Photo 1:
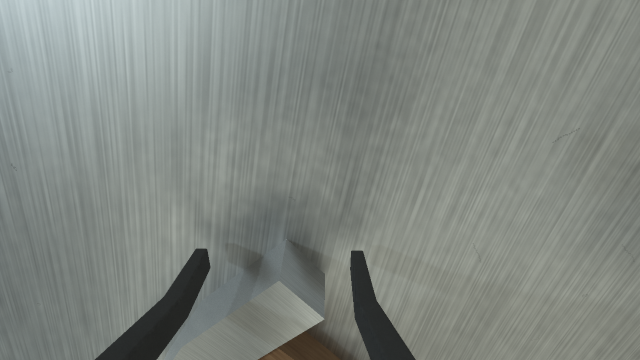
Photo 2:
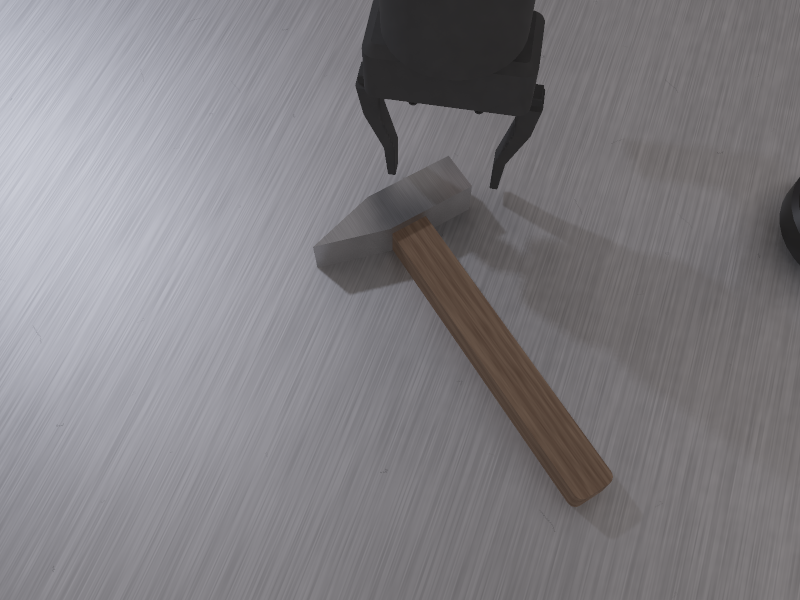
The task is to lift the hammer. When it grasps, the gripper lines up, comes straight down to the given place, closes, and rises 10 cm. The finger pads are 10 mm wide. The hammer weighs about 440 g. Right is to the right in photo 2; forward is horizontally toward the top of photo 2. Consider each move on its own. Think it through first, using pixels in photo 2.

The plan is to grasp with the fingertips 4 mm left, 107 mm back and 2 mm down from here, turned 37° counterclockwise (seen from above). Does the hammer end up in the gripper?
Open fingertips: (393, 357) and (485, 314)
Their height above the table: 8 mm
Way in: a finger hits the hammer at (482, 298).
Answer: No

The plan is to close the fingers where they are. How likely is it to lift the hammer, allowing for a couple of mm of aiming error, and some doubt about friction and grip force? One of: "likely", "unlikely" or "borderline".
Open fingertips: (396, 168) and (490, 181)
Their height above the table: 10 mm
Way in: clear.
The fingers overlap it by 16 mm from their tips.
They meet a corner or a slope.
That's too steep for friction to hold.
Answer: unlikely
